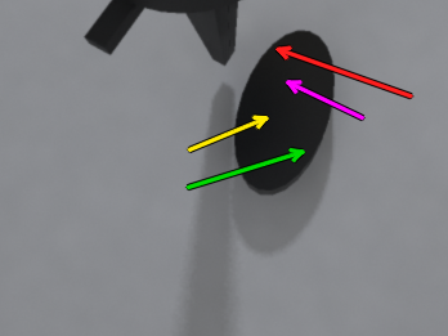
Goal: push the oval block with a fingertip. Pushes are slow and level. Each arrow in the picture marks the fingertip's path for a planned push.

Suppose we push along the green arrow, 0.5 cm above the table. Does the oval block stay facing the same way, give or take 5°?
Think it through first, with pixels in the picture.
The push goes from [188, 187] to [302, 152].
In the picture, it goes mostly right.
The center of mass is at [285, 110].
The push's line passes below the center of mass.
Pushing right, below the center of mass, turns it counterclockwise.
Answer: No
